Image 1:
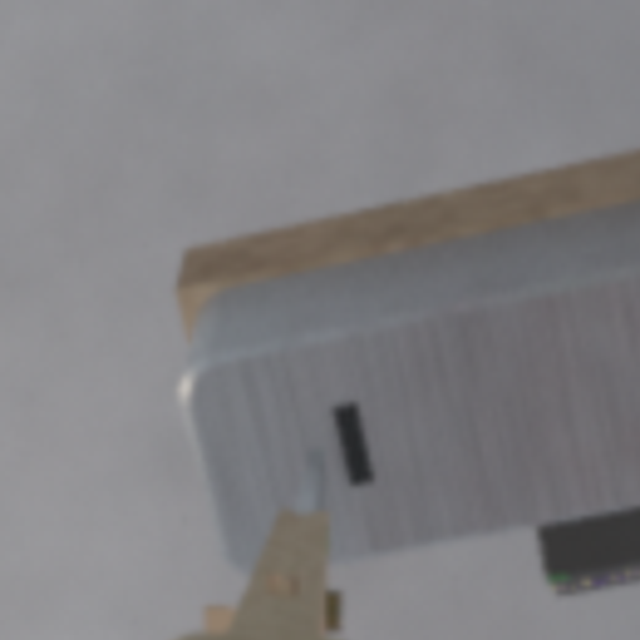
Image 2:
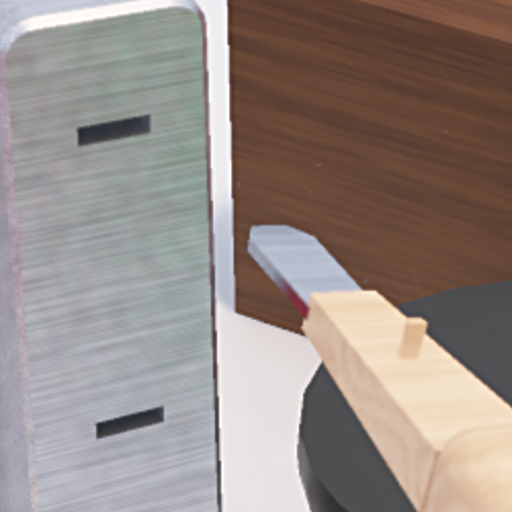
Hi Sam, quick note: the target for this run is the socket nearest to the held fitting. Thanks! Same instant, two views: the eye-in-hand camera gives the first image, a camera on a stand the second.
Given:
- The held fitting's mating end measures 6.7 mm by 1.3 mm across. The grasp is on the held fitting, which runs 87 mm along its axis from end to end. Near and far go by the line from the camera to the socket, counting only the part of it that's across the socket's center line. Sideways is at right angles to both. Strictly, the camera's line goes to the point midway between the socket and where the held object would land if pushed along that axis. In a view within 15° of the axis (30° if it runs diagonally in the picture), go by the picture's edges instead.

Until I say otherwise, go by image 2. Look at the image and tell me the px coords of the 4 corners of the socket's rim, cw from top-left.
(76, 127), (150, 114), (150, 132), (78, 146)
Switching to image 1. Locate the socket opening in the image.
(353, 444)
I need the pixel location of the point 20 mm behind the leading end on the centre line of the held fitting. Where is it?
(300, 571)
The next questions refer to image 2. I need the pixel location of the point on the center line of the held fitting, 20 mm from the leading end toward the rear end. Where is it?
(355, 328)
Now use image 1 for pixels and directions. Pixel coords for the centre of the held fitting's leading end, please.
(319, 477)
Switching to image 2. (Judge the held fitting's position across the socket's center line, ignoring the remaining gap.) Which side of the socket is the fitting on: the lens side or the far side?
the far side
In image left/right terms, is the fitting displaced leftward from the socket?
No
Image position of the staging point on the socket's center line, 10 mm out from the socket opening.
(144, 175)
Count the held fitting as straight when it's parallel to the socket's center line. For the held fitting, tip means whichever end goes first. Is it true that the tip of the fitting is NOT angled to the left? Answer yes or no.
no
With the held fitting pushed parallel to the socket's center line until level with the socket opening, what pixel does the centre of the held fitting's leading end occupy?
(185, 113)
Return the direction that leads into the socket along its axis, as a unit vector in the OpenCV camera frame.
[-0.52, -0.44, 0.73]
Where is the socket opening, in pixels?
(114, 130)
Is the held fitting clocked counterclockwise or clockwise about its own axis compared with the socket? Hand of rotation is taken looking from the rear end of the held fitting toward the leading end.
Clockwise
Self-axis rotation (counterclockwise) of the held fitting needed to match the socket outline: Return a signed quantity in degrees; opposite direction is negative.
14
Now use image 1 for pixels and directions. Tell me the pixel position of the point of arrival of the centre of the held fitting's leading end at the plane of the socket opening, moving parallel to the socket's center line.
(329, 365)
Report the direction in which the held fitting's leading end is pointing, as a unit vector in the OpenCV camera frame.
[0.10, -0.46, 0.88]
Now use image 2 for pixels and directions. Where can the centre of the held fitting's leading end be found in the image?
(268, 228)
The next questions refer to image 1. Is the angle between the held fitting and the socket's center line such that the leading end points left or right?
Right
